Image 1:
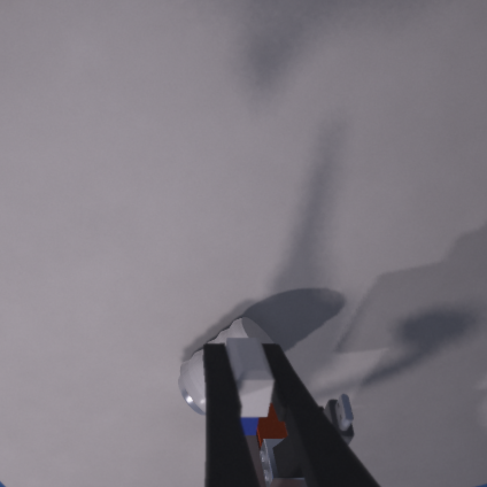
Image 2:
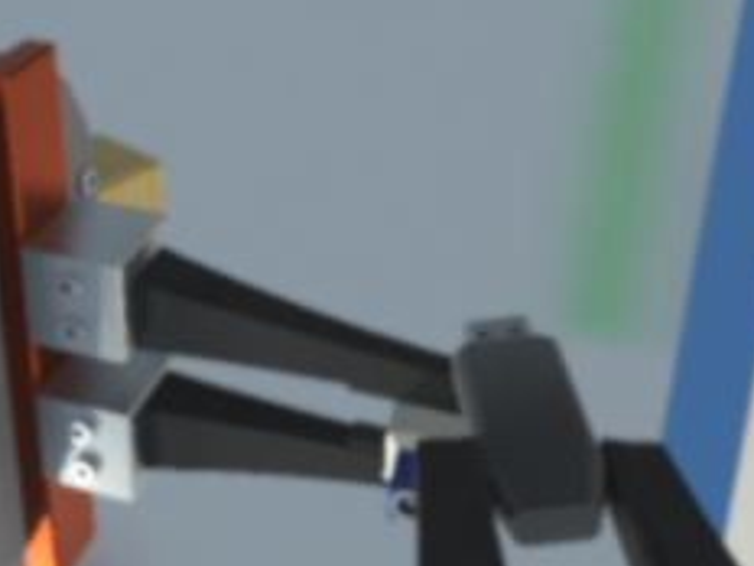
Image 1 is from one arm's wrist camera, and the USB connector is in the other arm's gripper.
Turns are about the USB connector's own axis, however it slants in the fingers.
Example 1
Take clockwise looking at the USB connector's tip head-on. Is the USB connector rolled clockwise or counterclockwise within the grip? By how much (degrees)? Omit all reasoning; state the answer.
9° clockwise
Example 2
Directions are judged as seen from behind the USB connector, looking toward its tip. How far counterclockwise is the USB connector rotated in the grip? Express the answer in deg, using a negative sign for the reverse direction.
9
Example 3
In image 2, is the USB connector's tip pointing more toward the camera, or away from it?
away
